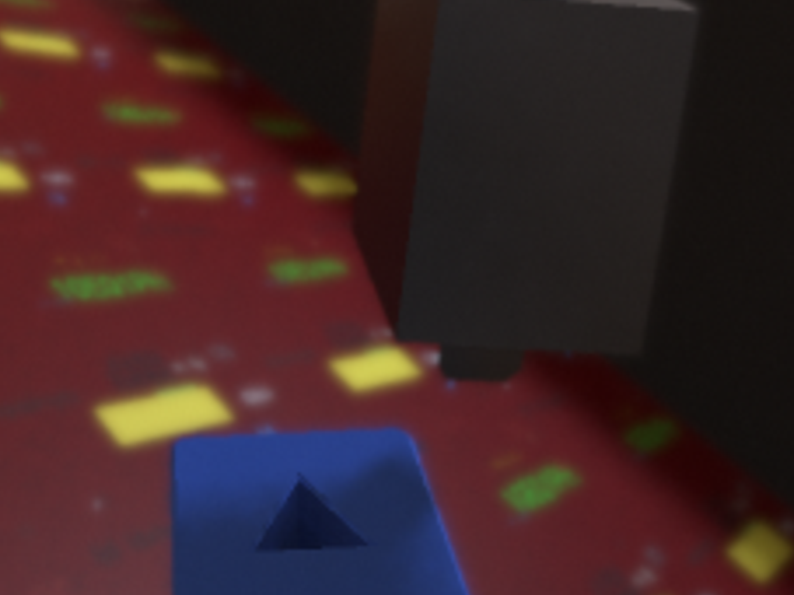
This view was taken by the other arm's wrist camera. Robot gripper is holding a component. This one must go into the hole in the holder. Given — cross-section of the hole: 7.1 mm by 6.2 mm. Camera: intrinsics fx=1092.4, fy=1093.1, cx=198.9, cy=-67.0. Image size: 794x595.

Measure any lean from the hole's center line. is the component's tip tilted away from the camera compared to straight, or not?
no
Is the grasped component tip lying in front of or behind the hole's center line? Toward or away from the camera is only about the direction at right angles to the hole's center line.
Behind
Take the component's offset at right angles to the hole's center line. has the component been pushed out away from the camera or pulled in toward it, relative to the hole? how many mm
pushed out away from the camera, 11.7 mm
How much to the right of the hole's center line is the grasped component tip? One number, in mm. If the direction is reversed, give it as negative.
10.4
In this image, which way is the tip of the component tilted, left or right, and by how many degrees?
Left, 6 degrees
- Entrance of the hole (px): (307, 521)
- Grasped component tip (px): (469, 371)
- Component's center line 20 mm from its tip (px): (508, 98)
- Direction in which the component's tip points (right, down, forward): [-0.09, 0.98, 0.17]
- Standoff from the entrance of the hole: 3.8 mm
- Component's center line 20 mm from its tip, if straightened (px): (477, 99)
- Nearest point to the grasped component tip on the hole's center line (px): (307, 467)
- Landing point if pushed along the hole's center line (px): (468, 419)
